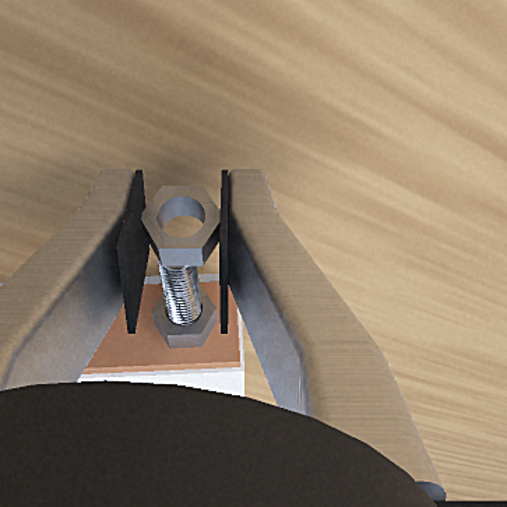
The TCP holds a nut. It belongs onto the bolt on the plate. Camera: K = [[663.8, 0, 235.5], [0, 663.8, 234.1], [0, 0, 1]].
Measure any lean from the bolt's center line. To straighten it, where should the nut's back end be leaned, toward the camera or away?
It should be leaned away from the camera.

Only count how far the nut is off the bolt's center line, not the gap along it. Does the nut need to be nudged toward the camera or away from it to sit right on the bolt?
Away from it

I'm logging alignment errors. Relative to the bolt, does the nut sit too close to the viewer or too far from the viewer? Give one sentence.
It sits too close to the viewer.

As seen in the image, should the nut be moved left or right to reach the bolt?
Left
